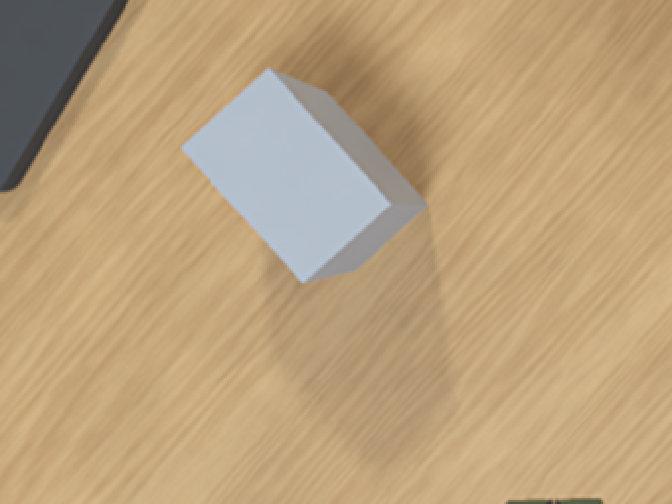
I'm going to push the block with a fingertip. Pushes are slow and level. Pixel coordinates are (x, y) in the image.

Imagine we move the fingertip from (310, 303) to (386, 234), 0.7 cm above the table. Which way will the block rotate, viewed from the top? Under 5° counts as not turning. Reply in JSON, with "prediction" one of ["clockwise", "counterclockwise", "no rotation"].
{"prediction": "counterclockwise"}
